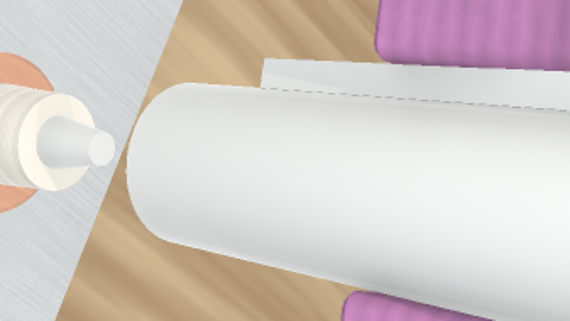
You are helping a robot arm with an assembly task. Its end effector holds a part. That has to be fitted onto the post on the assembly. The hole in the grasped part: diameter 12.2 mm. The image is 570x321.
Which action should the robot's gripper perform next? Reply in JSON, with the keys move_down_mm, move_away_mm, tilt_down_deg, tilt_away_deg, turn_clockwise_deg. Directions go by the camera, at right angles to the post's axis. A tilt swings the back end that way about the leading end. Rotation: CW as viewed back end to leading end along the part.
{"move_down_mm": 0.0, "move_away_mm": 0.0, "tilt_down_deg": 0, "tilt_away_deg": 0, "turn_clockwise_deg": 0}
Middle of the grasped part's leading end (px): [184, 161]
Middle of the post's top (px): [101, 148]
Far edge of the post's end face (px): [114, 150]
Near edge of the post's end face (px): [88, 146]
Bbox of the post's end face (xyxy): [88, 131, 114, 165]
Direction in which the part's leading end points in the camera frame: [-0.65, 0.05, 0.75]
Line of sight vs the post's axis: 39°
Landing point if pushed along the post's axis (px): [101, 148]
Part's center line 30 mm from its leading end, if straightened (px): [482, 207]
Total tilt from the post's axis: 0°
